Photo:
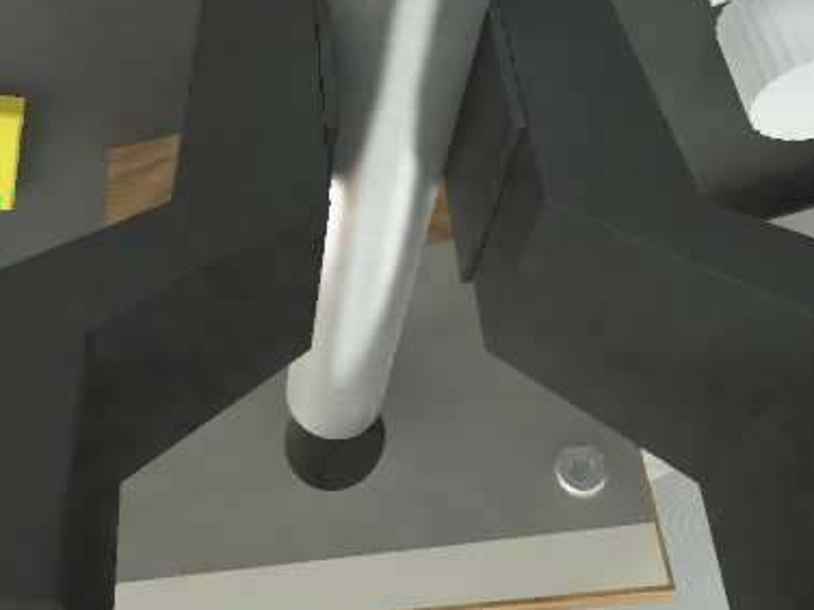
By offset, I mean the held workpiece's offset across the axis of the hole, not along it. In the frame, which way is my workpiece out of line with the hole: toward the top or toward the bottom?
top

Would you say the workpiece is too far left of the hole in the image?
No

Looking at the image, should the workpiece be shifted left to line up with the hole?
Yes

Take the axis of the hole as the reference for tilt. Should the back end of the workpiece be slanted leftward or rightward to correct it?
It should be slanted leftward.

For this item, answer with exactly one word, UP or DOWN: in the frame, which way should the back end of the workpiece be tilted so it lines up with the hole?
DOWN

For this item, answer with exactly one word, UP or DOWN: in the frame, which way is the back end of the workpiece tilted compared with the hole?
UP

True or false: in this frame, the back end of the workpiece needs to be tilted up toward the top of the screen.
False
